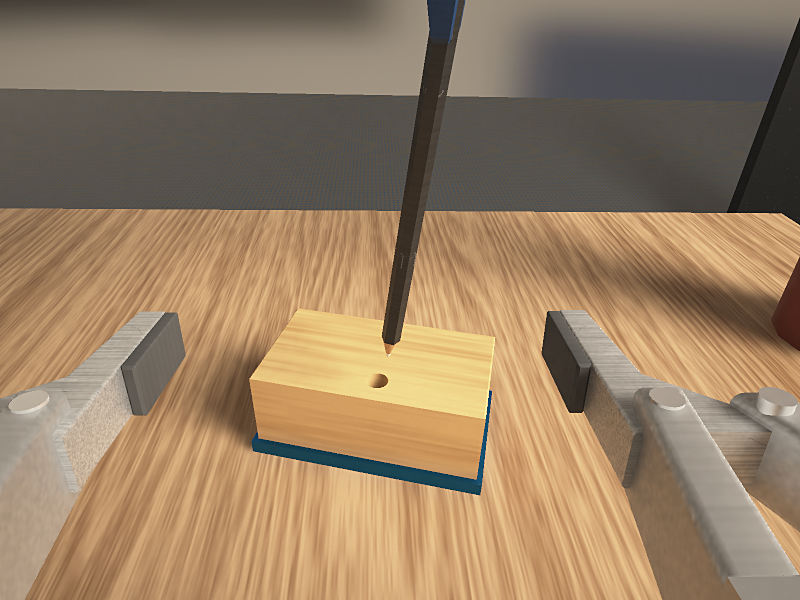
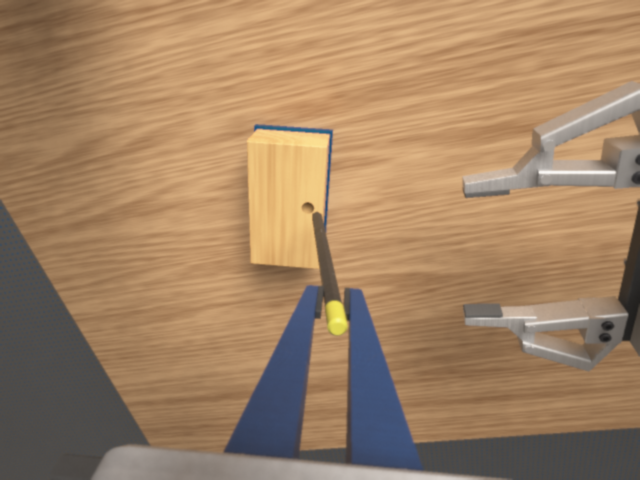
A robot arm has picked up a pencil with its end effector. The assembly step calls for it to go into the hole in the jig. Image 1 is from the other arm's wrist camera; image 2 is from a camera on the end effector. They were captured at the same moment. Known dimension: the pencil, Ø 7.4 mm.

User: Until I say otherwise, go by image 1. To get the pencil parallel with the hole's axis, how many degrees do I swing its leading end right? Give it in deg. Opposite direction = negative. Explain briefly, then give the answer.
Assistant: Leading end at (387, 356)
50 mm back along its center line: (405, 255)
If it were straight, that would be at (389, 242)
The difference has a component of 15.1 px right
At about 2.93 px/mm, that's 15.1 / 2.93 = 5.2 mm
Its back end leans asin(5.2 / 50) = 6° that way, so its leading end points left
Answer: 6

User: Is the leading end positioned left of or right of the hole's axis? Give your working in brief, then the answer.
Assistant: Leading end at (387, 356), hole at (377, 380)
Gap along the axis ≈ 20.1 mm
Pushed straight in, it lands at (387, 394)
Its miss has a component of 10.2 px right
Scale that way ≈ 2.37 px/mm
Offset = 10.2 / 2.37 = 4.3 mm
Answer: Right

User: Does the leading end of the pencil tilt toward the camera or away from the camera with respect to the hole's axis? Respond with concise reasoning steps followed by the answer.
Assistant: If it were straight, the pencil would be seen about 52° from end-on
It's seen about 43° from end-on
Its back end leans 52 - 43 = 9° toward the camera, so its leading end points away from the camera
Answer: Away

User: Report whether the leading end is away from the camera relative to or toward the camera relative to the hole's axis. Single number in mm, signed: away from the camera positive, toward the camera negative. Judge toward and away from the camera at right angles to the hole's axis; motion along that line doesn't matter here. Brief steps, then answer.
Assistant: Image 1: leading end at (387, 356), hole at (377, 380)
Image 2: leading end at (315, 212), hole at (307, 208)
Let g be the gap along the axis, d the offset away from image 1's camera, and s the offset to the right in image 1
s ≈ 4.3 mm
In image 1 it looks 9.5 mm out along the axis: 0.76 g + 0.65 d - 0.01 s = 9.5
In image 2 it looks 6.2 mm across the axis (right is positive): -0.92 d - 0.4 s = 6.2
Solving: g = 19.9 mm, d = -8.6 mm
Answer: -8.6
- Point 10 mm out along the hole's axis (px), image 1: (377, 362)
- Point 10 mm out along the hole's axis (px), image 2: (306, 213)
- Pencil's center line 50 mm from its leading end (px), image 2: (320, 236)
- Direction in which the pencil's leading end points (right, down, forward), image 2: [-0.06, -0.35, 0.93]
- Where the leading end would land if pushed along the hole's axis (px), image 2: (318, 201)
